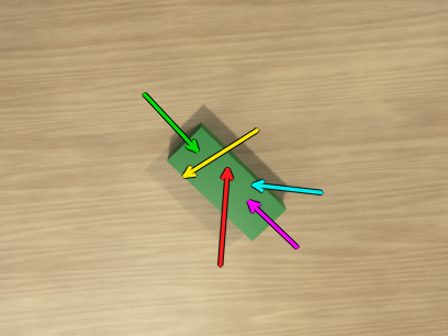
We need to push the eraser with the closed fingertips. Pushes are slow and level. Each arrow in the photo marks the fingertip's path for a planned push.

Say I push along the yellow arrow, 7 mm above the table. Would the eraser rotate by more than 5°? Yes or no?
Yes
